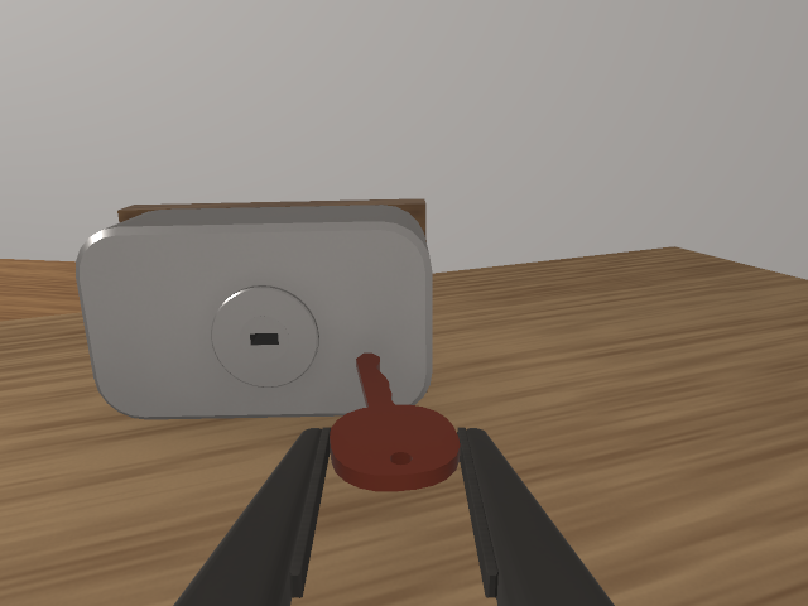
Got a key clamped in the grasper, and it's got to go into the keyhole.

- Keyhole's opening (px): [264, 339]
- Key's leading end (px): [367, 357]
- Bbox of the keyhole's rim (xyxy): [249, 333, 278, 345]
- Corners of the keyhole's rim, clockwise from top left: [249, 333], [278, 333], [278, 344], [250, 345]
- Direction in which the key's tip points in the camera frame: [-0.17, -0.33, 0.93]
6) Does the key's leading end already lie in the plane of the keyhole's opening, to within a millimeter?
Yes
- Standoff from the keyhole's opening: 0.4 mm
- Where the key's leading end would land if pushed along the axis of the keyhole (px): [367, 356]
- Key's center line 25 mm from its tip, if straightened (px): [362, 401]
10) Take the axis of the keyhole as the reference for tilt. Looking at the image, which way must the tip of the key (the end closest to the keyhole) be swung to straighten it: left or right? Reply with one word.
right
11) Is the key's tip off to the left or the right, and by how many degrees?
The left, 10°
